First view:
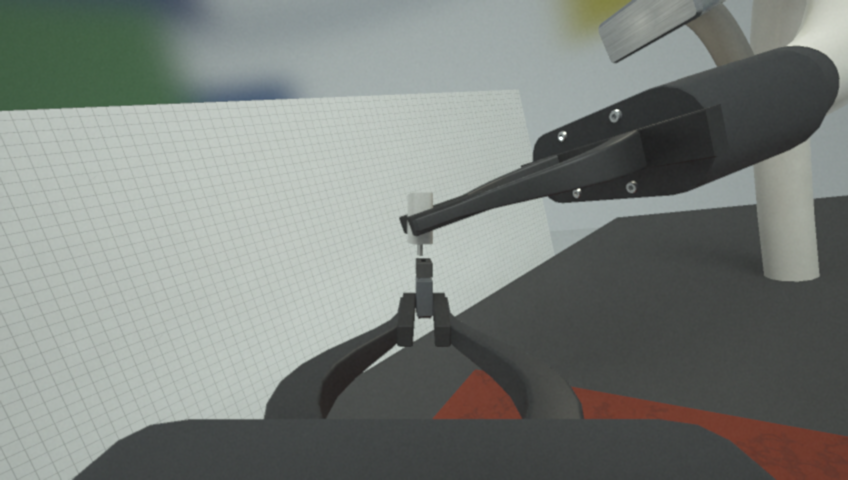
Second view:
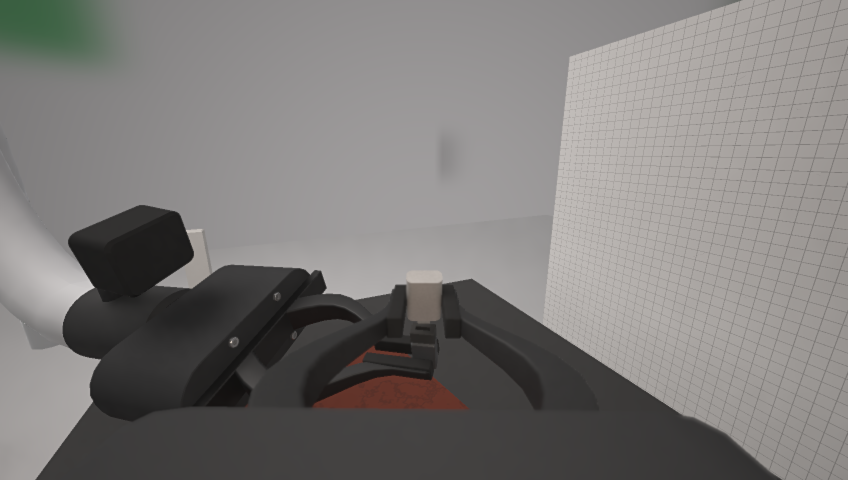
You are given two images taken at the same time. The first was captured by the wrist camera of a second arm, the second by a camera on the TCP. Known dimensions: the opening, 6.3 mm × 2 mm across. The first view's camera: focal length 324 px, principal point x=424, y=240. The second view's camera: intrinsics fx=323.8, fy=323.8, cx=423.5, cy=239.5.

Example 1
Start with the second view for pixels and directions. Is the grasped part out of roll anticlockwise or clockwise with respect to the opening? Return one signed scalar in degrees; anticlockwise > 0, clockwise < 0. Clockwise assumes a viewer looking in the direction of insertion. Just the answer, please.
10.6
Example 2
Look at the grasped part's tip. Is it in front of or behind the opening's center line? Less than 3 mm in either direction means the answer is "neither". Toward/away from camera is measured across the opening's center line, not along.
neither
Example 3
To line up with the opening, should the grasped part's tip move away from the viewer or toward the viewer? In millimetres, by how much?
toward, 1 mm
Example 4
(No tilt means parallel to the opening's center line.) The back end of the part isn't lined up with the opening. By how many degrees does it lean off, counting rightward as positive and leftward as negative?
+4.0°
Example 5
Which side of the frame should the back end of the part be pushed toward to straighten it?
Left
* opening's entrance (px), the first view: x=423, y=260
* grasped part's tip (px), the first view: x=420, y=255
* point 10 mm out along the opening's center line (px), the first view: x=423, y=236
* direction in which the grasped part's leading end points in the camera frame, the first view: [0.01, 1.00, 0.07]
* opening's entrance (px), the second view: x=422, y=328
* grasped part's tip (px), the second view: x=423, y=322
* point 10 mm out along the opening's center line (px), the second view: x=421, y=311
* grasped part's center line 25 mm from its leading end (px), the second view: x=424, y=277
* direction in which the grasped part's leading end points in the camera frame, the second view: [-0.01, 0.86, 0.51]
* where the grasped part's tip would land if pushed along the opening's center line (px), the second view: x=424, y=325
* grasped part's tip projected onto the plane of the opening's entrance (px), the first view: x=420, y=260
